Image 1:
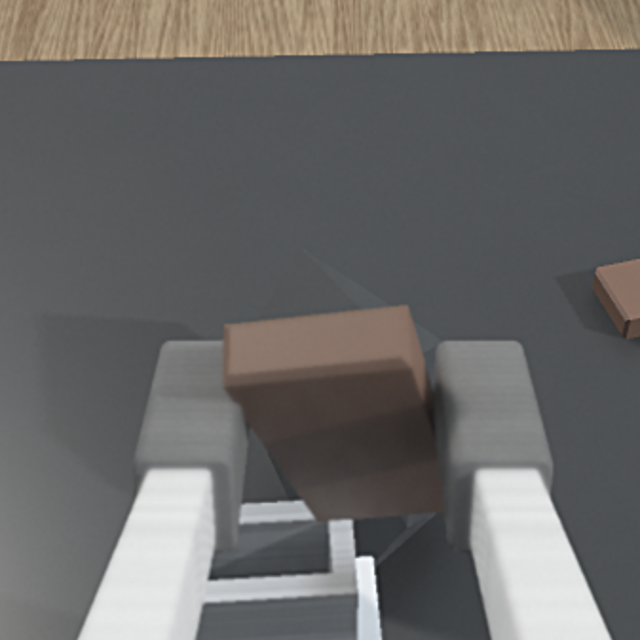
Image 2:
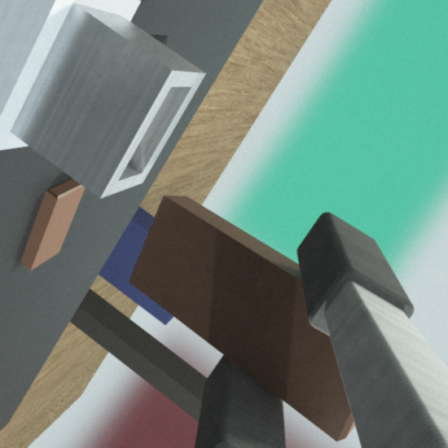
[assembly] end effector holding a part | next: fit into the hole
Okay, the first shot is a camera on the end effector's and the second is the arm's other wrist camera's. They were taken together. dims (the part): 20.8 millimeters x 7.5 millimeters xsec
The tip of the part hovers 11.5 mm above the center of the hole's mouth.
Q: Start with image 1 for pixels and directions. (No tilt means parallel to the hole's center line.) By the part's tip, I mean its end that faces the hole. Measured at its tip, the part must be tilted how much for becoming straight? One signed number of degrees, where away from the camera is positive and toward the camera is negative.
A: -18°

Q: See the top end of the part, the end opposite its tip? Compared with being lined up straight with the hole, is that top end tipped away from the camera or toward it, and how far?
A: Toward the camera, 18 degrees.

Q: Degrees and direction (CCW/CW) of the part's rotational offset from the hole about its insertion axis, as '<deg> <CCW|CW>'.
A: 4 CW

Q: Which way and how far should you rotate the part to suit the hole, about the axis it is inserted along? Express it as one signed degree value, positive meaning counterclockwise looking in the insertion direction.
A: +4°

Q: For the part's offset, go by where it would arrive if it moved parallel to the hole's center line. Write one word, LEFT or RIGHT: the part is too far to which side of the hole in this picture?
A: RIGHT

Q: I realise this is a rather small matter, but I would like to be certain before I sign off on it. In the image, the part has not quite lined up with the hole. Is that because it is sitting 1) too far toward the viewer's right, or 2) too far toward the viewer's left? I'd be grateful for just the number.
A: 1

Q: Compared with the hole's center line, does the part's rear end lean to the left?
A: Yes

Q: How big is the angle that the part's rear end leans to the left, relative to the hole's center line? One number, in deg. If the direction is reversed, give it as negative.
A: 11

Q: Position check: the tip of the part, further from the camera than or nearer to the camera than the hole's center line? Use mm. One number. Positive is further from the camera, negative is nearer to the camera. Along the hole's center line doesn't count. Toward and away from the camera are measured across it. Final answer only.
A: 1.8

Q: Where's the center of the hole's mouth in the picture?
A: (255, 549)

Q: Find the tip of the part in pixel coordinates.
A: (386, 493)

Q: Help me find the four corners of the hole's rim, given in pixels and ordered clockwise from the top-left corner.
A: (179, 527), (328, 518), (333, 573), (178, 582)

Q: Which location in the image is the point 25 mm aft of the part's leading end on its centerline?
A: (359, 436)

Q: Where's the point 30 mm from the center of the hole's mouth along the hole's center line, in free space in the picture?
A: (245, 425)

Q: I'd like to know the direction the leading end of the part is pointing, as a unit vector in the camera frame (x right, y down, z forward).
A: [0.18, 0.44, 0.88]

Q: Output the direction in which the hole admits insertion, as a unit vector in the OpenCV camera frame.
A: [0.00, 0.71, 0.71]

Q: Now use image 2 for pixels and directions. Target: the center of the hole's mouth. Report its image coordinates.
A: (155, 133)

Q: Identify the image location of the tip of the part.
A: (155, 236)

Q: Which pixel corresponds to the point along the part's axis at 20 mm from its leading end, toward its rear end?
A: (222, 282)

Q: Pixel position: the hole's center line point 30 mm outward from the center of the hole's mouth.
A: (269, 214)

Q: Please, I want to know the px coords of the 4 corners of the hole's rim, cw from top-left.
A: (171, 86), (191, 86), (142, 173), (117, 181)

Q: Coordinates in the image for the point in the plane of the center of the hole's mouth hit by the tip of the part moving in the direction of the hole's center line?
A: (115, 206)

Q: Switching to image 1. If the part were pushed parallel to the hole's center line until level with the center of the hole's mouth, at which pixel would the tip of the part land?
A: (384, 538)

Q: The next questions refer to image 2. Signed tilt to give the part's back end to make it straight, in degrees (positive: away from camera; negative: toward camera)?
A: +21°
